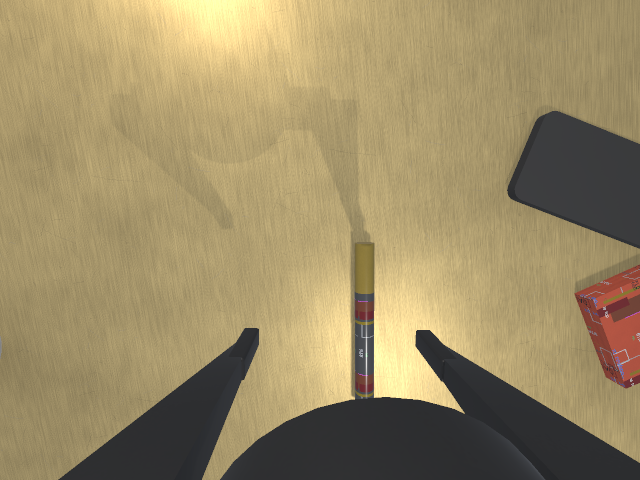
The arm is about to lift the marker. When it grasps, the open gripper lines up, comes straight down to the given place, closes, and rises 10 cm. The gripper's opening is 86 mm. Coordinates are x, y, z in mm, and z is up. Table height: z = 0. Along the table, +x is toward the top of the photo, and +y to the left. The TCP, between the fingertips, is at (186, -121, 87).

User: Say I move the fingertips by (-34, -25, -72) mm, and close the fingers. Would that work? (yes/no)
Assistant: no
